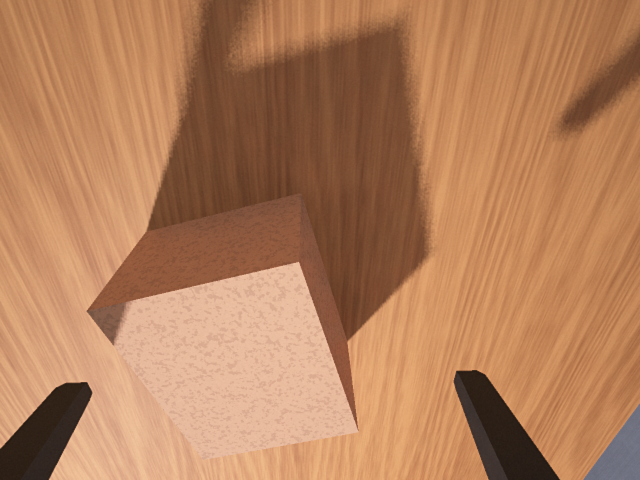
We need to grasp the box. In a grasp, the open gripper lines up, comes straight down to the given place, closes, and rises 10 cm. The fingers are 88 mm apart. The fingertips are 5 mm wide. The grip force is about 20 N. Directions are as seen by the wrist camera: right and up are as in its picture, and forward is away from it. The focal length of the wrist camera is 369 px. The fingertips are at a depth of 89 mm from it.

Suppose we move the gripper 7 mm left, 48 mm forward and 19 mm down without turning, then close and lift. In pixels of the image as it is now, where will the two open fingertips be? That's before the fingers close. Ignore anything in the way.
(150, 387) and (388, 379)

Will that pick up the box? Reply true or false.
false
